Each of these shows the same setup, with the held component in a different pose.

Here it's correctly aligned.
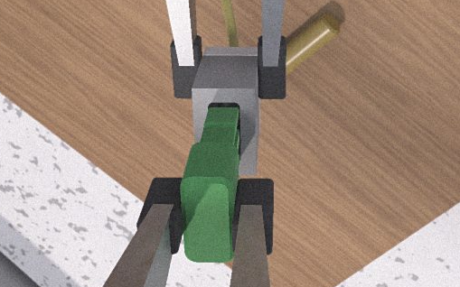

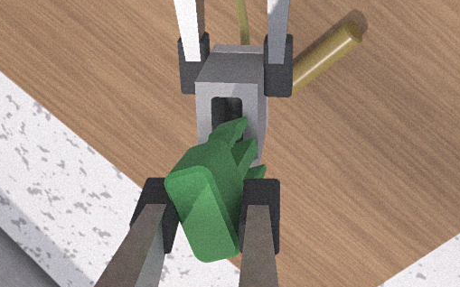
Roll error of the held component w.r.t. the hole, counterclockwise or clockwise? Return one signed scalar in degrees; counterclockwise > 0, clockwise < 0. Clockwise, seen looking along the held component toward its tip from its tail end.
21
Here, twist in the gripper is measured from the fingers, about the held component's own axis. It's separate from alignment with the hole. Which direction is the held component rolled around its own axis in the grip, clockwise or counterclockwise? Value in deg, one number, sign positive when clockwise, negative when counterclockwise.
-21
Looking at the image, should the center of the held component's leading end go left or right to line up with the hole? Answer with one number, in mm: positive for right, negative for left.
-5.5
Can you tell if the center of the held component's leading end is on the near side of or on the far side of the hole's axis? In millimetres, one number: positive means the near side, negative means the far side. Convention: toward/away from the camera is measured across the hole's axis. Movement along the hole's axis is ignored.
-3.1

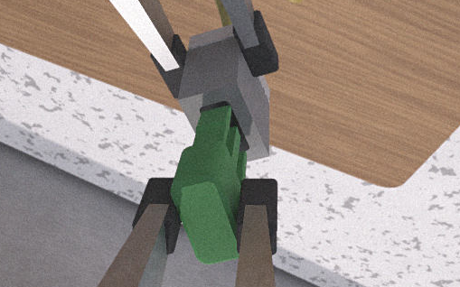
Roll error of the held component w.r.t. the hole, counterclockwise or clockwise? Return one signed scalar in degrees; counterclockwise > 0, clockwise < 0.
-2
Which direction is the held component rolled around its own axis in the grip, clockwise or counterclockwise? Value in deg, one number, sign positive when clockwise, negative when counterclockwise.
-16
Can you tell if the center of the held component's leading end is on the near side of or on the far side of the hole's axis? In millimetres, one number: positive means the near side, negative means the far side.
-0.1

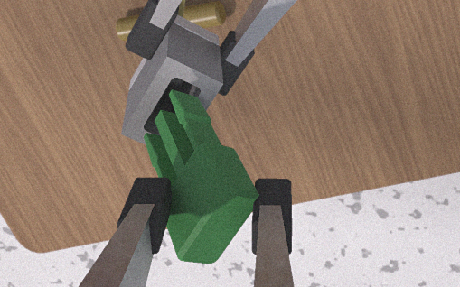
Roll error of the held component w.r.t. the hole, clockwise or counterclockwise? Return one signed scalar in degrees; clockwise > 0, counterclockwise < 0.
0
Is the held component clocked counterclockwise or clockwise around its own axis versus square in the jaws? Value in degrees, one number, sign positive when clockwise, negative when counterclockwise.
34
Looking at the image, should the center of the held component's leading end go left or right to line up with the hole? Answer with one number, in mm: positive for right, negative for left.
0.2
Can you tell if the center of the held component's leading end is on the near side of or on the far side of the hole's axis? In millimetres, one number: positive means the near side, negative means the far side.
0.0

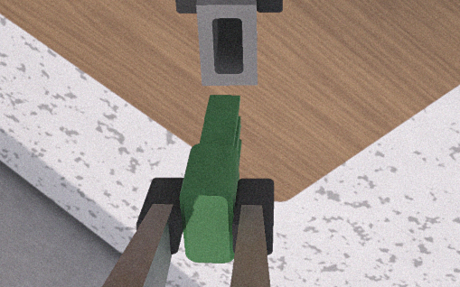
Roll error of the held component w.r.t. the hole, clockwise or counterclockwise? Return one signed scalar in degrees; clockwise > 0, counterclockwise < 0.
0
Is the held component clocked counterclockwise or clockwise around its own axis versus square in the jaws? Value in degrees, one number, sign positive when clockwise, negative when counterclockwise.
0
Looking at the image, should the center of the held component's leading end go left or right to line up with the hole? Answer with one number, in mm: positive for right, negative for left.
-0.8
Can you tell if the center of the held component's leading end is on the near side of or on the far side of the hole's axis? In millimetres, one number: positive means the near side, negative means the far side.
-9.5
